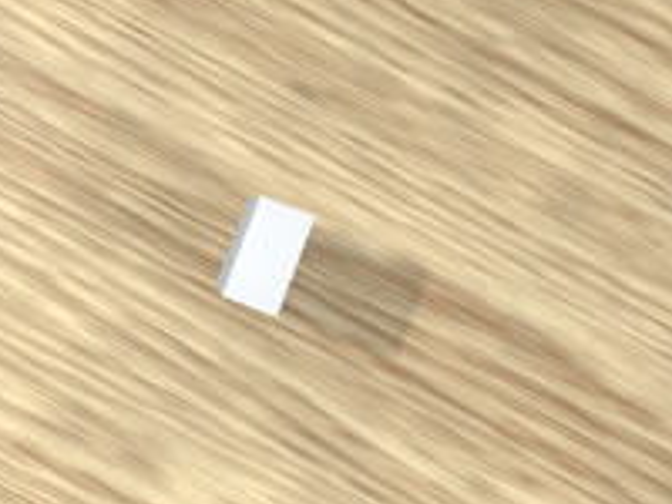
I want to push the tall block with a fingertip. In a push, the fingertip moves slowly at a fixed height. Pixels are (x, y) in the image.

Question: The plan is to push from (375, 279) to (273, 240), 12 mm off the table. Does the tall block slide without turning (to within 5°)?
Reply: No.
